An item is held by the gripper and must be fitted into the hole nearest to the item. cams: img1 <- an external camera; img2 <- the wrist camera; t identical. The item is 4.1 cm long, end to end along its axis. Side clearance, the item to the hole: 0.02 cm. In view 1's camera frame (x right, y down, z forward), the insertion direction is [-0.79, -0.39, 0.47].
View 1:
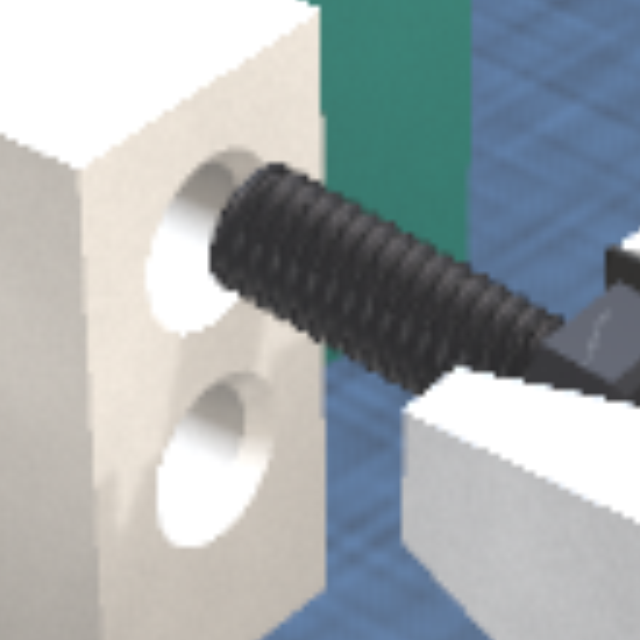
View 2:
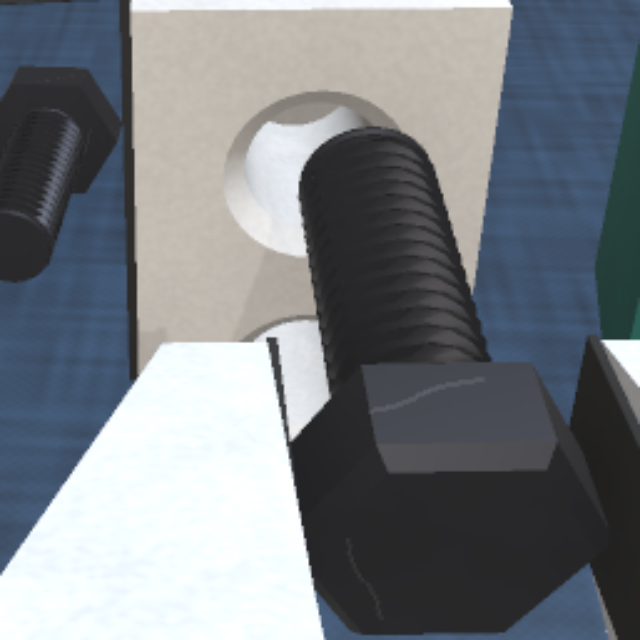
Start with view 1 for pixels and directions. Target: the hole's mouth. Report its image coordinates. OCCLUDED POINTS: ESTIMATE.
(210, 241)
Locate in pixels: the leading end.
(249, 222)
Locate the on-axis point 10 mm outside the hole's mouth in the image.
(304, 282)
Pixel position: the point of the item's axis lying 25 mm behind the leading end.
(487, 356)
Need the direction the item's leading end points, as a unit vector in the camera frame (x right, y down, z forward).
[-0.79, -0.48, 0.37]
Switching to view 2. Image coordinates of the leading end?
(365, 180)
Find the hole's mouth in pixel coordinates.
(317, 177)
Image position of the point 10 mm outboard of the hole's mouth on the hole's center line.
(329, 235)
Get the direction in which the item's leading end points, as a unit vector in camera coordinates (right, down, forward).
[-0.01, -0.65, 0.76]
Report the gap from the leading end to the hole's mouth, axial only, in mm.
0.9 mm
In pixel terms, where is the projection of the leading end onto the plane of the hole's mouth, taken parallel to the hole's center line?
(364, 175)
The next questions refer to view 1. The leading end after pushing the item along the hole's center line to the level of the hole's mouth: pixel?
(241, 218)
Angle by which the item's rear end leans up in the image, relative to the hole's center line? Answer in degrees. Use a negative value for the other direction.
-5
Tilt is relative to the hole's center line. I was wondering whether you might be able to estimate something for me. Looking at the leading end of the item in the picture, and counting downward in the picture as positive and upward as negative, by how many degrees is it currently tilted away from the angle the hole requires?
-5°
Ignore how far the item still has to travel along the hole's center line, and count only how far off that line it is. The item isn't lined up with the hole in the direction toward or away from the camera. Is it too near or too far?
Too far
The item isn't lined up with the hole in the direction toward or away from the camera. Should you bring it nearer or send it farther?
Nearer
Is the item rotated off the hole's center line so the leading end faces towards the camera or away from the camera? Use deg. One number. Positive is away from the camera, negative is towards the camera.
-6
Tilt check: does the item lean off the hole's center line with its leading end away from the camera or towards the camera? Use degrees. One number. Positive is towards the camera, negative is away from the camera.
6
